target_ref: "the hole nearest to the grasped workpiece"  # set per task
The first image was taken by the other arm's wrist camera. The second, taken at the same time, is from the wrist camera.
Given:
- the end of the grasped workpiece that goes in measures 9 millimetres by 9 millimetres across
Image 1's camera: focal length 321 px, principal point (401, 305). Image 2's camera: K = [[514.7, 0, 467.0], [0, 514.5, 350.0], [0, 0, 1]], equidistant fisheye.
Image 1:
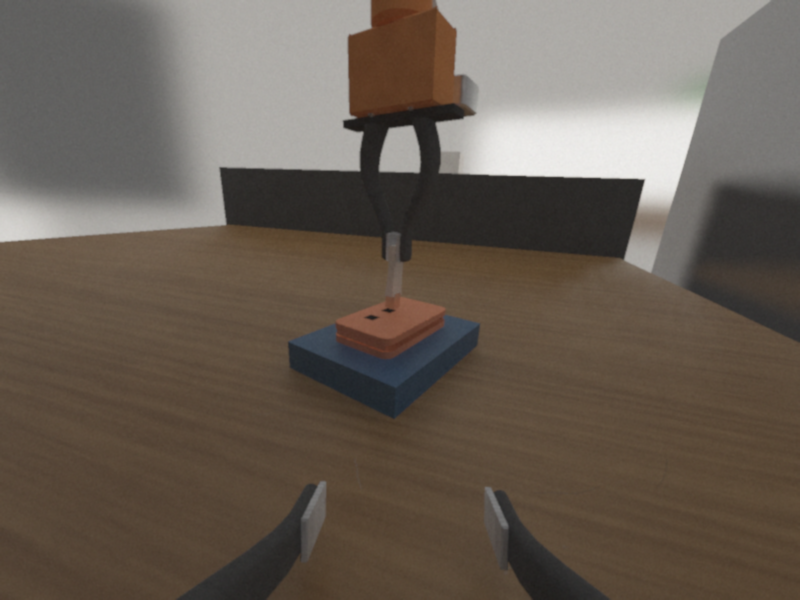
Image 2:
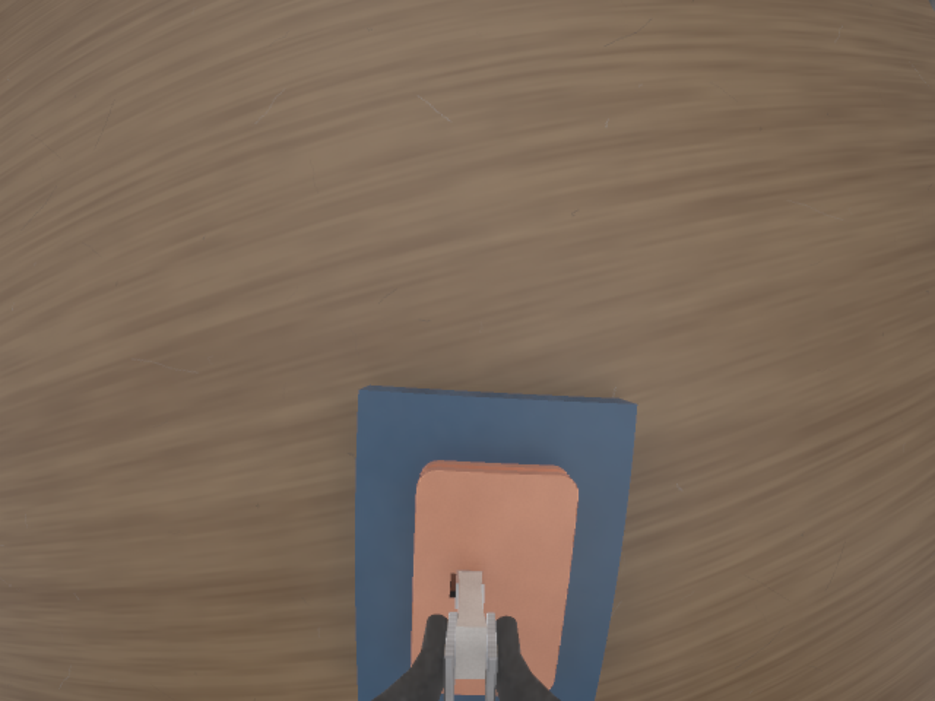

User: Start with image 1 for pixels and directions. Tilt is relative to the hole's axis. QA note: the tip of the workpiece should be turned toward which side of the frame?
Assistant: Right

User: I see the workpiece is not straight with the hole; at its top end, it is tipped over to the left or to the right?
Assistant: It is tipped to the right.

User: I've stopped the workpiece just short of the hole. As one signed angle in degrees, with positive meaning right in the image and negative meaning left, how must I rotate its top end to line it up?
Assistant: -3°

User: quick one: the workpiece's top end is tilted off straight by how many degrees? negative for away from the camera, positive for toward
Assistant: -5°

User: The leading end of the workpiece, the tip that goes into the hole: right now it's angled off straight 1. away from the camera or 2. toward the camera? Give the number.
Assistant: 2

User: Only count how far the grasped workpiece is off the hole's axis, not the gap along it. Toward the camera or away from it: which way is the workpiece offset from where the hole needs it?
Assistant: Away

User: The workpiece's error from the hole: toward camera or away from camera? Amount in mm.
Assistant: Away from camera, 2 mm.

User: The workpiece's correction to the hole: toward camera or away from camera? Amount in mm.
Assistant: Toward camera, 2 mm.

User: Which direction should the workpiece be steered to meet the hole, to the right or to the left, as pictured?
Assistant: It should be steered to the left.
